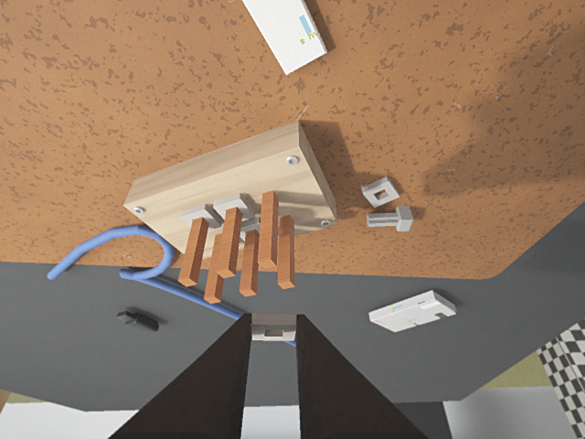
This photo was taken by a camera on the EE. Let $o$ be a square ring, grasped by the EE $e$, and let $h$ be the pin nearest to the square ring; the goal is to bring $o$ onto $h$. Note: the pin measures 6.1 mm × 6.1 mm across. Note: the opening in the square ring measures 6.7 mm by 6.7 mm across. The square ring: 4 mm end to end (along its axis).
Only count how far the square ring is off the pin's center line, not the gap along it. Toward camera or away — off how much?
1.5 mm toward the camera.
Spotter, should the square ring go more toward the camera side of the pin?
No
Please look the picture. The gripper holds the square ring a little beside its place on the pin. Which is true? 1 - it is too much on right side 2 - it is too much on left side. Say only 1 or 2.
1
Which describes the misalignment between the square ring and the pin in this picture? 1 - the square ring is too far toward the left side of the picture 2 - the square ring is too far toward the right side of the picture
2
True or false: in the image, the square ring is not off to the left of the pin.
True
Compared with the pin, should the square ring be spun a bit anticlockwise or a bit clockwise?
anticlockwise
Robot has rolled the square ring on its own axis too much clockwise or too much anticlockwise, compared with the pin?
clockwise
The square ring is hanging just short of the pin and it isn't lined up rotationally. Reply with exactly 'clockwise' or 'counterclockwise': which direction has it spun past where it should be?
clockwise
